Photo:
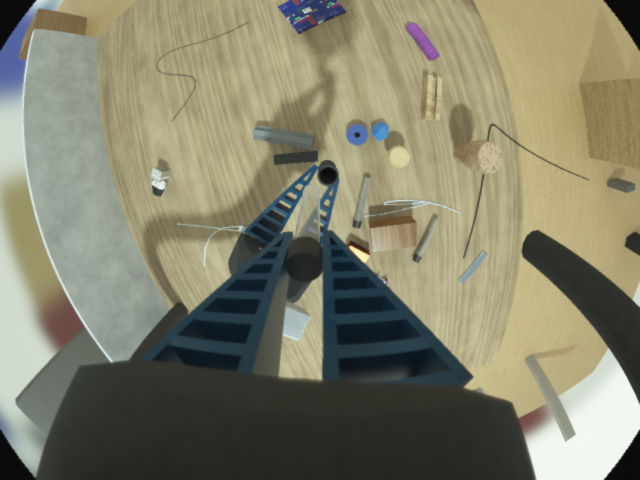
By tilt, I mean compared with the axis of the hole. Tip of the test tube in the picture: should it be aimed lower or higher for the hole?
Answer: lower
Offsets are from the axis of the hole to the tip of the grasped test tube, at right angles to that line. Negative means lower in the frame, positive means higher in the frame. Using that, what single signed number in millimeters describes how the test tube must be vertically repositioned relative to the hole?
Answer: +9 mm
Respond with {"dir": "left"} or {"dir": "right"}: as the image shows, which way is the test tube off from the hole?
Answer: {"dir": "left"}
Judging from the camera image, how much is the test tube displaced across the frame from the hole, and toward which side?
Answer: 12 mm toward the left
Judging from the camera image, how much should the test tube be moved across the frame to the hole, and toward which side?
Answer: 12 mm toward the right
